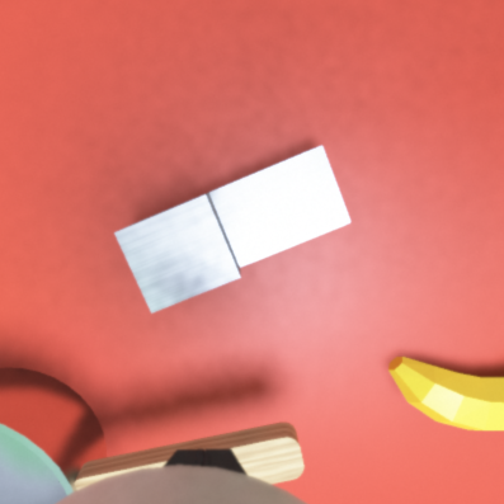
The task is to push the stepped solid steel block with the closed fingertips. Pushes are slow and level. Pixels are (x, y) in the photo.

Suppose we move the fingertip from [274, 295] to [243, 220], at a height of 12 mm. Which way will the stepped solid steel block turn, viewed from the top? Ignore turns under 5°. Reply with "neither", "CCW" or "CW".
CCW
